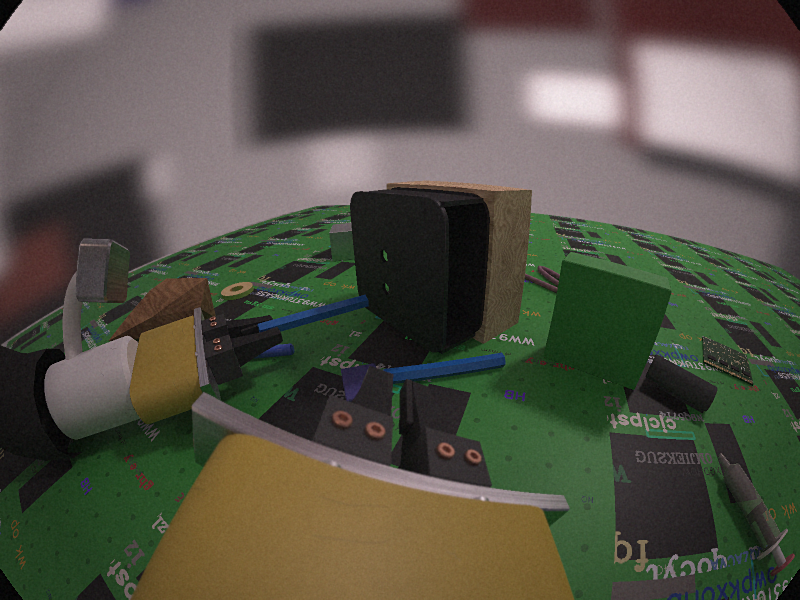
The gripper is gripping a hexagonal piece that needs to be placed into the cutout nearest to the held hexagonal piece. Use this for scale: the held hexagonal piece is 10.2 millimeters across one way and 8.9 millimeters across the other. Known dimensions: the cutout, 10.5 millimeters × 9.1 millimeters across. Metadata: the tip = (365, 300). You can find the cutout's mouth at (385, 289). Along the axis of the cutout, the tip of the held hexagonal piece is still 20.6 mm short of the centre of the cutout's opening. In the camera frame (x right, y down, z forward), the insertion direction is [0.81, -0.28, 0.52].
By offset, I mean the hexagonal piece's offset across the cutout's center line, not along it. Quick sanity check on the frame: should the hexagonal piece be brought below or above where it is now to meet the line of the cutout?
Above
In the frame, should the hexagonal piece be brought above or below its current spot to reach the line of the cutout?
Above
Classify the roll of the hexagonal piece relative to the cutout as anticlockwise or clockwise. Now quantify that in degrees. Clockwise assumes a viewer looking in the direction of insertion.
Can't tell exactly from this view: probably between 20.0° clockwise and 14.0° anticlockwise. A closer look or another angle would help.
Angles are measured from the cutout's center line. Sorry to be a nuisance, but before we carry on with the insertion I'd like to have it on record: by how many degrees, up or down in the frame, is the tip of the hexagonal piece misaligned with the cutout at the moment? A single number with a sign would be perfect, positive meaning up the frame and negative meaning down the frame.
-2.6°
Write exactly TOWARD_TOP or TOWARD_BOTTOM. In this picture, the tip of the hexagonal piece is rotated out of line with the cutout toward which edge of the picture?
TOWARD_BOTTOM
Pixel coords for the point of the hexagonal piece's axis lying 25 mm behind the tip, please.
(334, 309)
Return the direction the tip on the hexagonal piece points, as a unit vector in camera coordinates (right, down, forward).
[0.82, -0.24, 0.52]
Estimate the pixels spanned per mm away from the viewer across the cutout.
0.6
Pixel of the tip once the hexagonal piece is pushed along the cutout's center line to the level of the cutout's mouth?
(388, 293)
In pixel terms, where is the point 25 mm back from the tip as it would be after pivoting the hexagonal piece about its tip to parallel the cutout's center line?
(334, 310)
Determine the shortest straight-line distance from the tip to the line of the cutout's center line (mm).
4.2 mm
